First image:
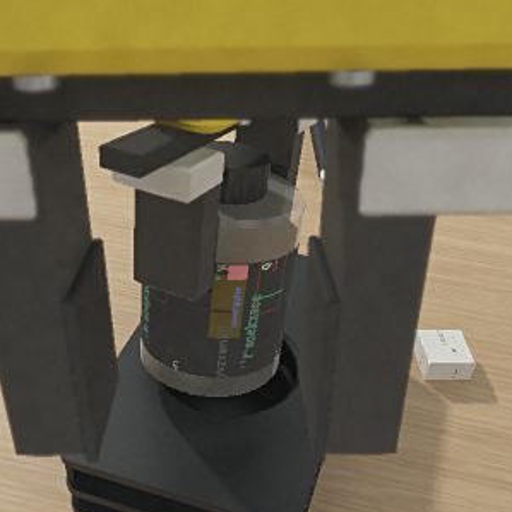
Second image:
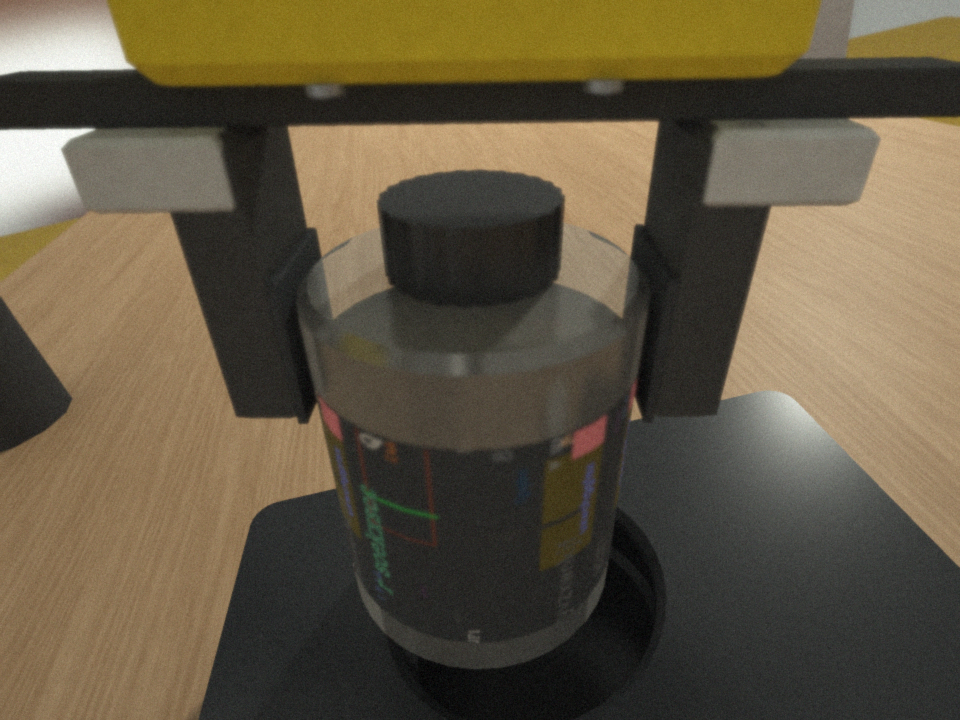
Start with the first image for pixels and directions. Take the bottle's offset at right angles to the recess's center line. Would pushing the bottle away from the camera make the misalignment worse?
No

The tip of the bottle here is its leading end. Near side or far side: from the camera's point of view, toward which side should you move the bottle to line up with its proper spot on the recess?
Far side

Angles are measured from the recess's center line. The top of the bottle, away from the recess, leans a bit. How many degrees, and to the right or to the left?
3° to the right

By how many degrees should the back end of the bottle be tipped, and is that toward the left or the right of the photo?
3°, toward the left.

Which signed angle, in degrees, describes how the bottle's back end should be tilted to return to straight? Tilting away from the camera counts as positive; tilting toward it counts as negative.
-9°

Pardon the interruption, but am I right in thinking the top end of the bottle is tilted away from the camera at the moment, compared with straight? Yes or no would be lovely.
Yes

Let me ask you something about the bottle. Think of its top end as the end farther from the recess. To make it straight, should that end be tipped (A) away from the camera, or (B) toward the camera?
B

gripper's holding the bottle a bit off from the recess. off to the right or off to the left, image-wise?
to the left

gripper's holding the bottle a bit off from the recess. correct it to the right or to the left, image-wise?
to the right
